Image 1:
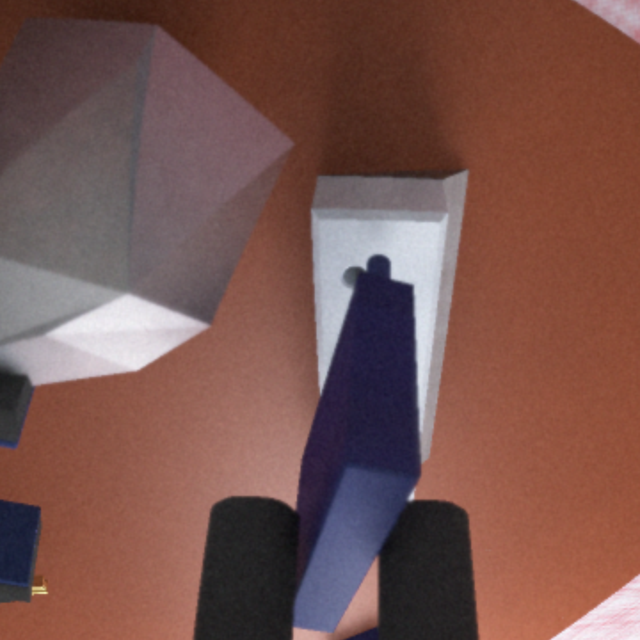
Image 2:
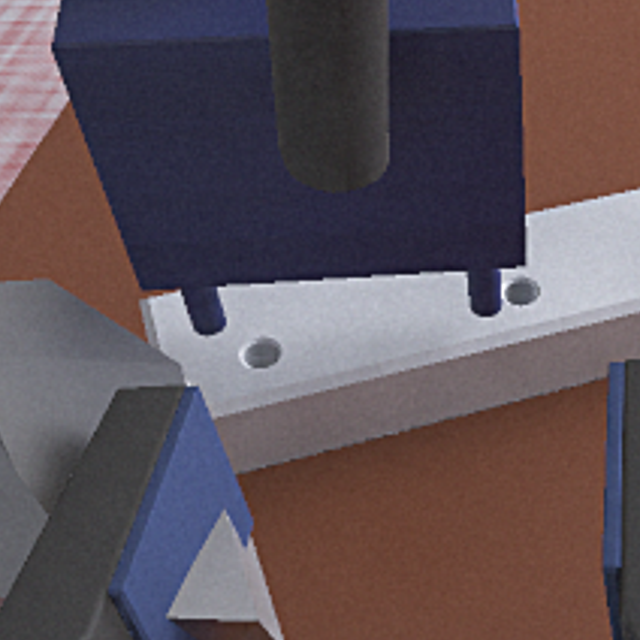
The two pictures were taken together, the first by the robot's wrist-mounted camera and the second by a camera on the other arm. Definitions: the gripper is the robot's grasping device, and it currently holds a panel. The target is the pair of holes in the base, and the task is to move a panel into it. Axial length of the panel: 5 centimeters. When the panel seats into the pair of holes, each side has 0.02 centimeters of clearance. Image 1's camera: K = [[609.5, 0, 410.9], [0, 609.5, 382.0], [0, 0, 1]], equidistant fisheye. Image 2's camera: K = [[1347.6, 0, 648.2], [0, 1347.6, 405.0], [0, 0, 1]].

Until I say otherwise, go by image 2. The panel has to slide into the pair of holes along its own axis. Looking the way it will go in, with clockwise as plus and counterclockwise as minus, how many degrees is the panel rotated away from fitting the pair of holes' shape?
+14.1°

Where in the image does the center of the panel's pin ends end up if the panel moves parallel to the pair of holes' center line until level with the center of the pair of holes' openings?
(352, 332)

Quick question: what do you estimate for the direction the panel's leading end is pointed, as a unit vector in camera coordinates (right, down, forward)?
[-0.05, 0.60, 0.80]

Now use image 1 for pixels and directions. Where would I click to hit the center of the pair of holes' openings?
(355, 350)

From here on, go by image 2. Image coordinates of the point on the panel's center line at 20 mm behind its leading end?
(329, 211)

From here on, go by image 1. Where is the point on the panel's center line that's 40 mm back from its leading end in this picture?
(340, 511)

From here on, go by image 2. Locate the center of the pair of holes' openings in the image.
(394, 321)

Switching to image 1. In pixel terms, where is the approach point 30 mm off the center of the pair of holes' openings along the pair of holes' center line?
(350, 468)

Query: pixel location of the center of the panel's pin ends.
(353, 338)

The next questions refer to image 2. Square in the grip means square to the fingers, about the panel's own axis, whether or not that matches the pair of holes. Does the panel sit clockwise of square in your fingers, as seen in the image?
Yes

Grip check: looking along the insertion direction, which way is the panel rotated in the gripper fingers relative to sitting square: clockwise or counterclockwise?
Clockwise

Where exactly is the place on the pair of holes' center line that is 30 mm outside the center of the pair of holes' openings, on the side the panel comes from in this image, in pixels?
(374, 155)

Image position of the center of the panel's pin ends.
(350, 317)

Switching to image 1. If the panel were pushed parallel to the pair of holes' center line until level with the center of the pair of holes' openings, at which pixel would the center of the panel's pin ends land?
(353, 328)

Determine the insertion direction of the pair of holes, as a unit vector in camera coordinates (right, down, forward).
[-0.04, -0.71, 0.70]

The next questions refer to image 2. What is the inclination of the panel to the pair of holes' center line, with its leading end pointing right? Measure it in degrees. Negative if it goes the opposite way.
+1.3

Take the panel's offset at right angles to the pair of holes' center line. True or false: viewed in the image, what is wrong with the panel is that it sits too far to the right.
False

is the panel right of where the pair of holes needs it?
no
